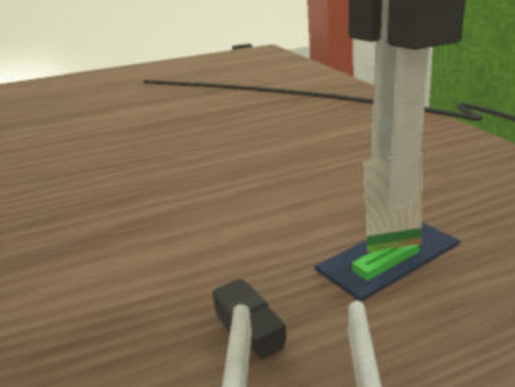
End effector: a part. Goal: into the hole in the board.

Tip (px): (394, 247)
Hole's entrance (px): (386, 252)
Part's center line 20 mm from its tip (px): (393, 214)
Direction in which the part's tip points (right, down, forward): [0.11, 0.87, 0.48]
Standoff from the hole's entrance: 0.08 cm
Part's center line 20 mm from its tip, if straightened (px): (395, 214)
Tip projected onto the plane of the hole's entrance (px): (394, 249)
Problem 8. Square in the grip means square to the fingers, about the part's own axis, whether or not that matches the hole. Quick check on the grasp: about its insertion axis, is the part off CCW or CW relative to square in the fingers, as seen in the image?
CW
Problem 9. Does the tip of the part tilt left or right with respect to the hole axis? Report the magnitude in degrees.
Right, 2 degrees
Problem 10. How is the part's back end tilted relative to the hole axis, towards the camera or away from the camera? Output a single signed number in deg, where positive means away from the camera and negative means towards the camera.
-1
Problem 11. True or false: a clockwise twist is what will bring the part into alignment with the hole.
False
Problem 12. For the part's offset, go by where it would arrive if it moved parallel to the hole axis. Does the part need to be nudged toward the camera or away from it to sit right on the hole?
Toward it
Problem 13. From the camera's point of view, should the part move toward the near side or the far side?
Toward the near side.
